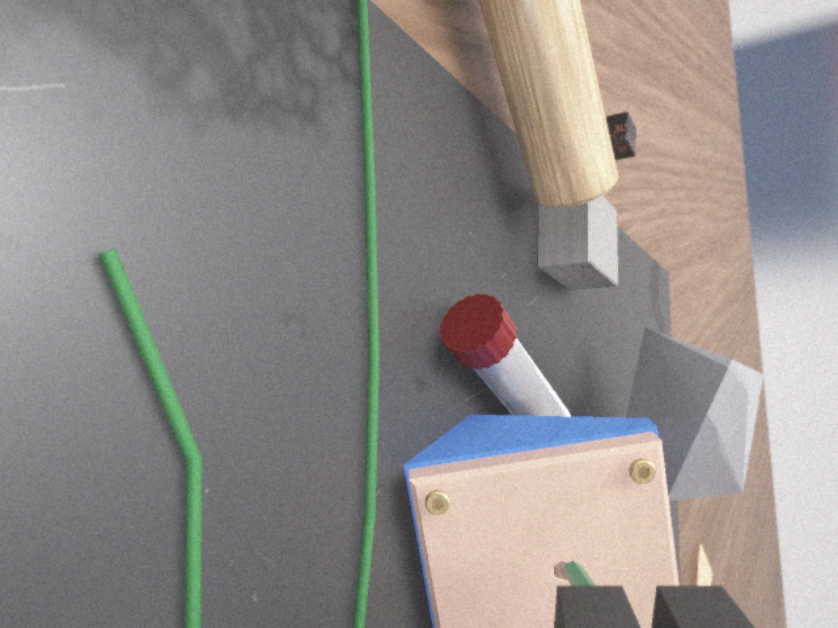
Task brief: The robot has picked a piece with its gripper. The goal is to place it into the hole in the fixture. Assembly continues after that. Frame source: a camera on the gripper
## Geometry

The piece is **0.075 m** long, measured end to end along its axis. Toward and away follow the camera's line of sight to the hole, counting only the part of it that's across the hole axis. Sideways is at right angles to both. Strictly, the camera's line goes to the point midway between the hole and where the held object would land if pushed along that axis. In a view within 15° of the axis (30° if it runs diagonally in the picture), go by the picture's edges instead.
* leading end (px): (572, 569)
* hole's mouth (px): (563, 571)
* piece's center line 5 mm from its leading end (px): (577, 576)
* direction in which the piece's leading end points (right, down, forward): [0.06, 0.12, 0.99]
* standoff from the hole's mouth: 9.2 mm
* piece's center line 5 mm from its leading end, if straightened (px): (578, 583)
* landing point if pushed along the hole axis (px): (563, 547)
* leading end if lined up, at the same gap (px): (572, 594)
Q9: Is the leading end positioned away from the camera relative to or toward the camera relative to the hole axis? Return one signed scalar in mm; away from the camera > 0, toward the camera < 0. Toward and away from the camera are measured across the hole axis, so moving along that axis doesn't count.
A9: -5.3
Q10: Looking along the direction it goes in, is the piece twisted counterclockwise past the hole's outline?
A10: No.
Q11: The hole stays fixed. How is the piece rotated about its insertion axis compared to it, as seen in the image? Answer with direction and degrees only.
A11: clockwise 10 degrees
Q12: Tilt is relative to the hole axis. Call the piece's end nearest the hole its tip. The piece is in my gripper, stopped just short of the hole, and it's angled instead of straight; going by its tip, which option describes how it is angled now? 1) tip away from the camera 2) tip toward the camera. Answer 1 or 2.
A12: 1
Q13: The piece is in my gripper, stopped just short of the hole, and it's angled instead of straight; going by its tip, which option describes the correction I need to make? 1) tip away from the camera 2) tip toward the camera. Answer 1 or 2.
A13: 2
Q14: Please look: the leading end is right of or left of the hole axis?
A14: right
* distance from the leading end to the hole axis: 5.6 mm
